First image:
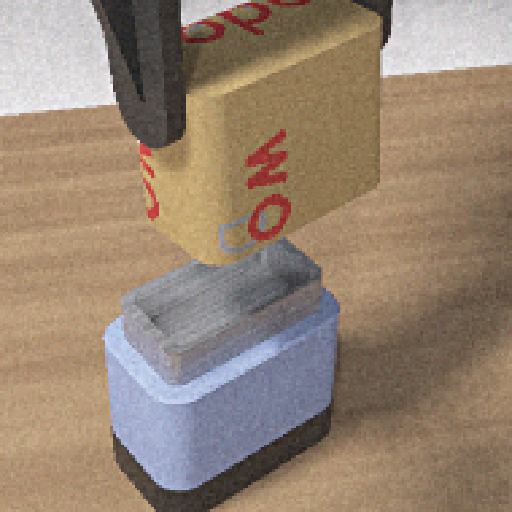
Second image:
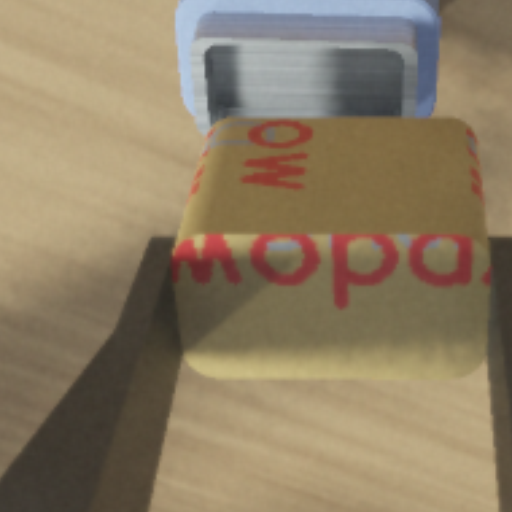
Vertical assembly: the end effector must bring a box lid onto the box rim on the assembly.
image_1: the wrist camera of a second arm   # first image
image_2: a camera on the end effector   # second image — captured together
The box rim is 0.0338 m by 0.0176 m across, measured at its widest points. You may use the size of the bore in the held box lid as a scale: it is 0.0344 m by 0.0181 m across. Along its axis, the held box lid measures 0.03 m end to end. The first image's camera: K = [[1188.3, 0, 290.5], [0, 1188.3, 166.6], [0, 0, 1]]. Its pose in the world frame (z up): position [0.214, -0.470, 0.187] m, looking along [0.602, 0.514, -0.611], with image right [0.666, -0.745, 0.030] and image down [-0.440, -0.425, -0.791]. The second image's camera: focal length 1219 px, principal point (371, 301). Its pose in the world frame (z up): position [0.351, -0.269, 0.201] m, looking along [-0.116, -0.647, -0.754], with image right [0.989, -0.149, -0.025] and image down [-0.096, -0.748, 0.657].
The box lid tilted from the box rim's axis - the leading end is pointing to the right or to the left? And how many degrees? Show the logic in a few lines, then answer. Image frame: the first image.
Leading end at (265, 198)
30 mm back along its center line: (257, 38)
If it were straight, that would be at (269, 45)
The difference has a component of 11.6 px to the left
At about 6.52 px/mm, that's 11.6 / 6.52 = 1.8 mm
Its back end leans asin(1.8 / 30) = 3° that way, so its leading end points to the right
=> right, 3°

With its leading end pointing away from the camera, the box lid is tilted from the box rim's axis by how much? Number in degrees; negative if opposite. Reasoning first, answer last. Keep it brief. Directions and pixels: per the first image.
Leading end at (265, 198)
30 mm back along its center line: (257, 38)
If it were straight, that would be at (269, 45)
The difference has a component of 8.4 px further from the camera
At about 3.44 px/mm, that's 8.4 / 3.44 = 2.4 mm
Its back end leans asin(2.4 / 30) = 5° that way, so its leading end points nearer to the camera
=> -5

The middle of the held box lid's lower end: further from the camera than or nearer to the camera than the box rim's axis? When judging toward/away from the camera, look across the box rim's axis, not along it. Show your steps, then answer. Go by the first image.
The first image: leading end at (265, 198), box rim at (223, 286)
The second image: leading end at (342, 184), box rim at (304, 92)
Let g be the gap along the axis, d the offset away from the first image's camera, and s the offset to the right in the first image
s ≈ 7.2 mm
In the first image it looks 14.7 mm out along the axis: 0.73 g + 0.69 d - 0.02 s = 14.7
In the second image it looks 12.0 mm out along the axis: 0.52 g - 0.74 d + 0.42 s = 12.0
Solving: g = 19.1 mm, d = 1.3 mm
=> further

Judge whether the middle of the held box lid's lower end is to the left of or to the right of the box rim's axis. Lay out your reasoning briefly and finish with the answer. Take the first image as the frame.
Leading end at (265, 198), box rim at (223, 286)
Gap along the axis ≈ 19.0 mm
Pushed straight on, it lands at (263, 281)
Its miss has a component of 40.4 px to the right
Scale that way ≈ 5.64 px/mm
Offset = 40.4 / 5.64 = 7.2 mm
=> right

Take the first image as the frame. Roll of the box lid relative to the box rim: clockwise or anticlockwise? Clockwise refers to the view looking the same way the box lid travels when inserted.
anticlockwise

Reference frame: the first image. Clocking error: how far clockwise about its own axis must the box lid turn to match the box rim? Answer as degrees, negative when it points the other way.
+2
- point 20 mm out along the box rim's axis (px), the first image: (222, 198)
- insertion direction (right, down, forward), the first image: [-0.03, 0.79, 0.61]
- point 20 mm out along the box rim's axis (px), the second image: (295, 168)
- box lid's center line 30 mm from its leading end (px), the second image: (332, 308)
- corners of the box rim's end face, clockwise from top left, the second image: (188, 37), (419, 43), (414, 144), (197, 138)
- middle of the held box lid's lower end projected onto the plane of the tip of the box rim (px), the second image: (347, 111)
